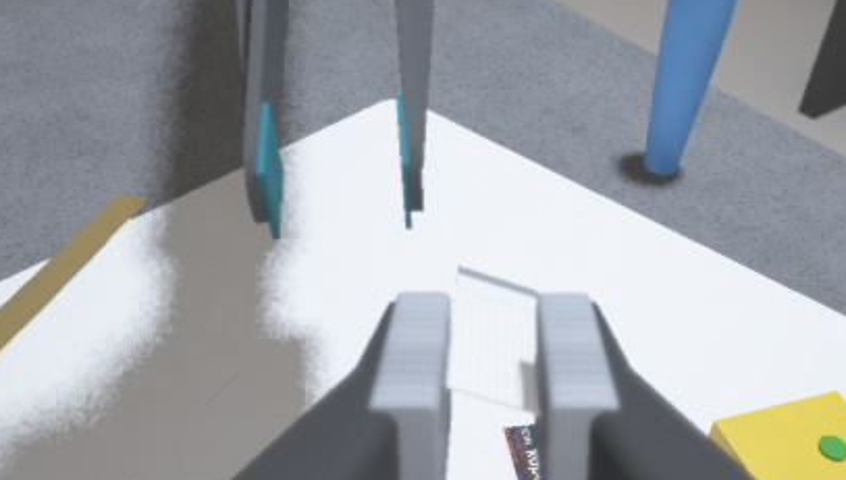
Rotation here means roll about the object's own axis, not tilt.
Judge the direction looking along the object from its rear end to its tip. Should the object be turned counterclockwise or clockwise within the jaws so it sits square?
counterclockwise
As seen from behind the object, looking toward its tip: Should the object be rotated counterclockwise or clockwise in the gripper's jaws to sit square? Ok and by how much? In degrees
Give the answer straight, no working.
19° counterclockwise
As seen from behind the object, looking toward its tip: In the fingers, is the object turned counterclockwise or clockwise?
clockwise
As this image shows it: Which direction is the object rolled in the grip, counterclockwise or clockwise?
clockwise
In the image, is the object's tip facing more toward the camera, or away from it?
away
